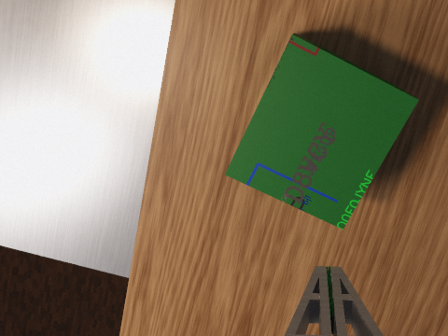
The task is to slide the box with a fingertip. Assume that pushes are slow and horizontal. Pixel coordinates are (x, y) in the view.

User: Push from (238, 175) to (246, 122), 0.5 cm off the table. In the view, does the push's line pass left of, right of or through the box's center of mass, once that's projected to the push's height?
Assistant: Left of it

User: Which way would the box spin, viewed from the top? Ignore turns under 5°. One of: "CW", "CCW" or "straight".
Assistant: CW
